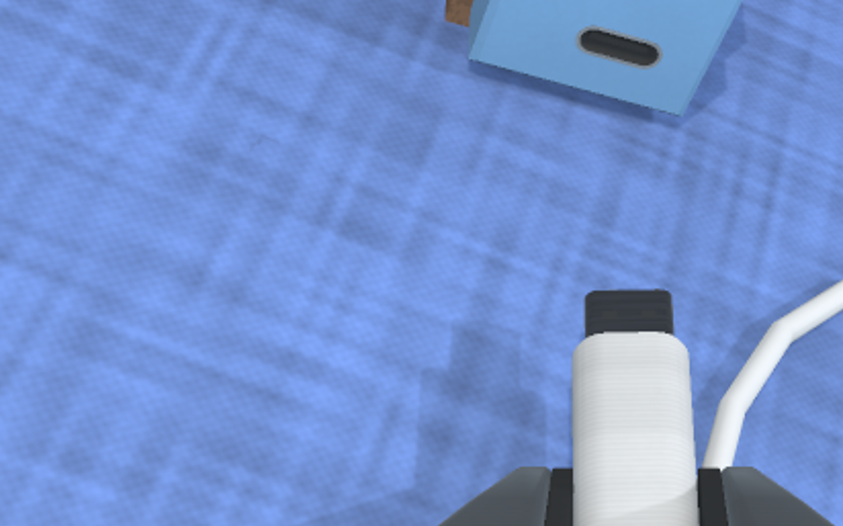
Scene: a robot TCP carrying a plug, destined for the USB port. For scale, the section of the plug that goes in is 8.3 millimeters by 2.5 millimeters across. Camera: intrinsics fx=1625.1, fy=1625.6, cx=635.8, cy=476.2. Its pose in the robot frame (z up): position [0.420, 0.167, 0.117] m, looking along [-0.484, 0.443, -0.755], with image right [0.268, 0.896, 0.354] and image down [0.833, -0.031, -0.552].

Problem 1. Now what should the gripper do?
Twist the plug 20.8° clockwise, as seen from its back end. Then slide it straight in.
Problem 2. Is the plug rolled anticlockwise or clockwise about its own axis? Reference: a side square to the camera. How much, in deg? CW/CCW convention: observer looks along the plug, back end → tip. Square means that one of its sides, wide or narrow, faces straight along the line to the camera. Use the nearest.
Clockwise, 1.0°
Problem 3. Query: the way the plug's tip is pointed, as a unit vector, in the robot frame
[-0.97, 0.26, 0.00]
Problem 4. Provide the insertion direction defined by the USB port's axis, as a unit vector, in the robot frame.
[-0.97, 0.26, 0.00]
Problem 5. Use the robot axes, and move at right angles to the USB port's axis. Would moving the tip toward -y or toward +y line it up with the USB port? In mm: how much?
0 mm
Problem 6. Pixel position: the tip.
(628, 296)
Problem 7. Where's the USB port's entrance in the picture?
(619, 47)
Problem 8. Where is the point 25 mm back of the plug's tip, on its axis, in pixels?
(635, 515)
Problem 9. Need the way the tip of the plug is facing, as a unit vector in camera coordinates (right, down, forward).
[-0.03, -0.81, 0.58]
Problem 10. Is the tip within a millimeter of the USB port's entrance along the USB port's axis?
No
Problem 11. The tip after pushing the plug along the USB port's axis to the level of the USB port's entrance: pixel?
(619, 47)
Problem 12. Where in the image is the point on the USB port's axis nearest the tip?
(627, 296)
